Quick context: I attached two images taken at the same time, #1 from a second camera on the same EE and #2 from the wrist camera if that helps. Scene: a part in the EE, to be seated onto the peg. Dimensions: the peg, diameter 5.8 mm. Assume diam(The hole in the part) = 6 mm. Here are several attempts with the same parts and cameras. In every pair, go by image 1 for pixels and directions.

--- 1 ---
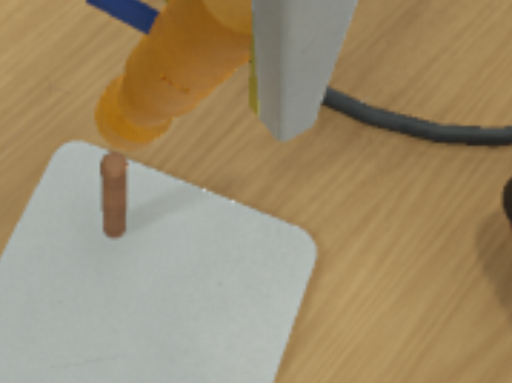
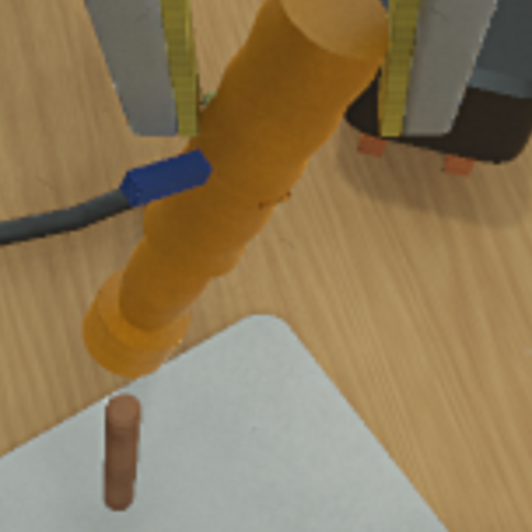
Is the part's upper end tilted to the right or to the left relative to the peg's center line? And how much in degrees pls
11.3° right

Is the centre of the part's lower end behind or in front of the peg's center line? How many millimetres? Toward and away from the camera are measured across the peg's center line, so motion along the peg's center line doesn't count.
2.0 mm behind

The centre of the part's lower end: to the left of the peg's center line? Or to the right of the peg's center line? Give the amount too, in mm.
2.9 mm right

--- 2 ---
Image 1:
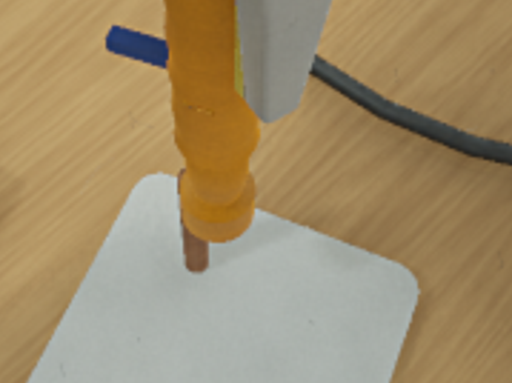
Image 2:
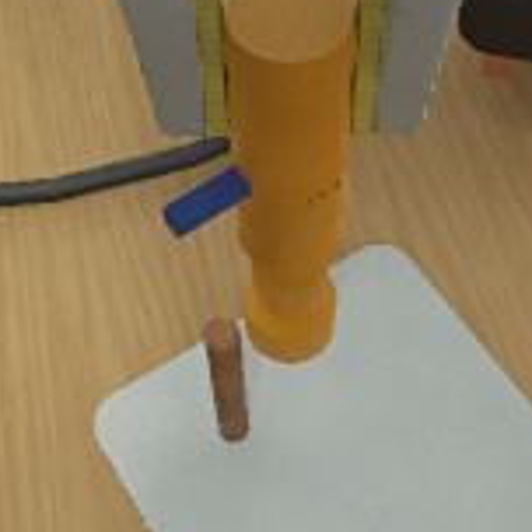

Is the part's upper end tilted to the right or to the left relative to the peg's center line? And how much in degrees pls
0.0°

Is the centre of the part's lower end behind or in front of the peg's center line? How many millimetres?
9.5 mm in front

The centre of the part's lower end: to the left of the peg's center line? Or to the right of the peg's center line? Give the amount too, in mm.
4.8 mm right

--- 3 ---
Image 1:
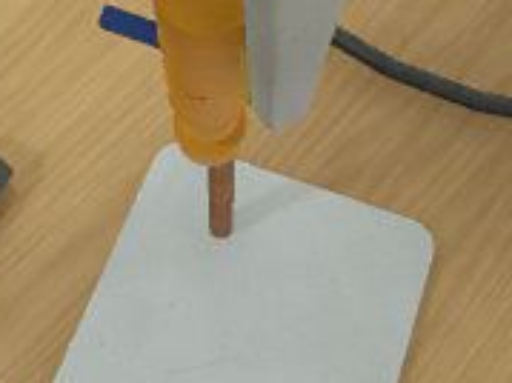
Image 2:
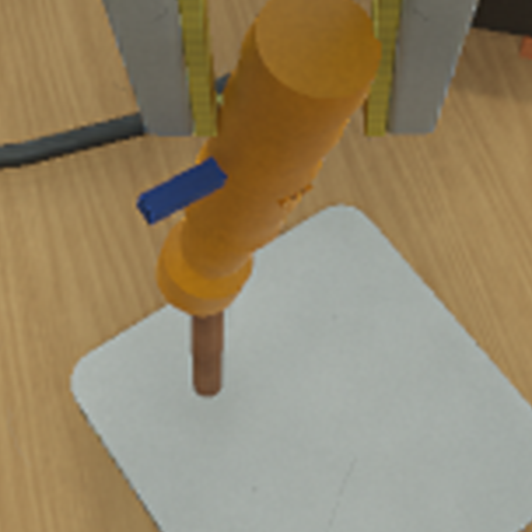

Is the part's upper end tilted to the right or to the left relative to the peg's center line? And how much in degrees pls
0.3° right

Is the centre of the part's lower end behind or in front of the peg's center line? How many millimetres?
0.1 mm in front

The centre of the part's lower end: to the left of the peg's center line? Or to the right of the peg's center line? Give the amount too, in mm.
2.1 mm left
